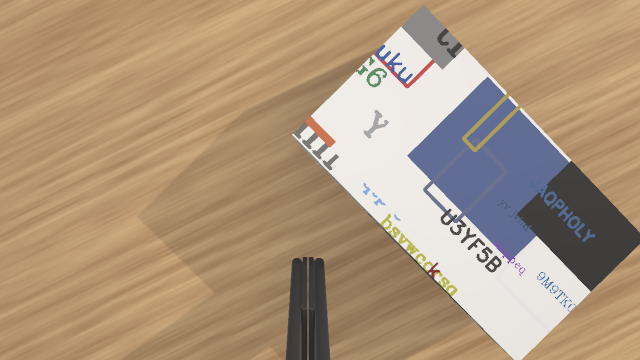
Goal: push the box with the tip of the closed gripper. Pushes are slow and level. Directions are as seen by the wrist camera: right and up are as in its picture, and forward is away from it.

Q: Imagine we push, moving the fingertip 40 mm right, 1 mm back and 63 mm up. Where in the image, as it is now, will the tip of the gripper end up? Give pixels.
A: (437, 89)

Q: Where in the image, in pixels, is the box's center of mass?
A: (452, 184)

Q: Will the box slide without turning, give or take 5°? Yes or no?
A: No

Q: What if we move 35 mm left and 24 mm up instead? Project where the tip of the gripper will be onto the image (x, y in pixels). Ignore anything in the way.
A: (198, 213)
